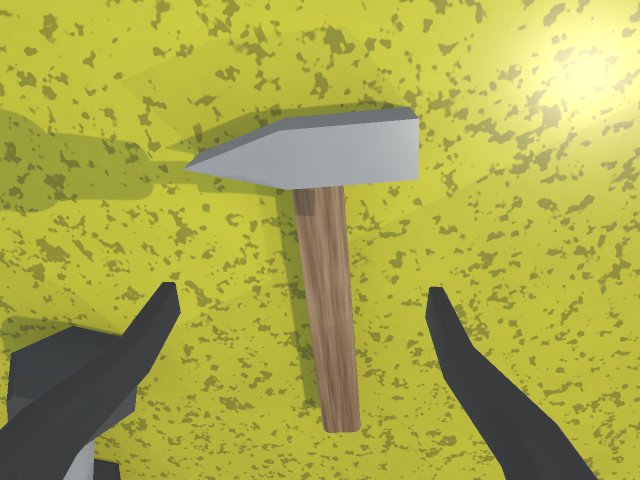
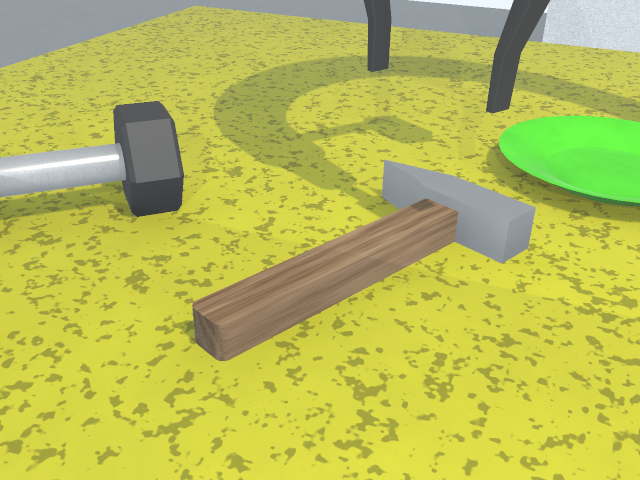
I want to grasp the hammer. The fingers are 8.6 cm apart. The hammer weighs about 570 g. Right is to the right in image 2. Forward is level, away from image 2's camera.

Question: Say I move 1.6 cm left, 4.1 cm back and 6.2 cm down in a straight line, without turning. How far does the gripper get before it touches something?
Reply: All the way
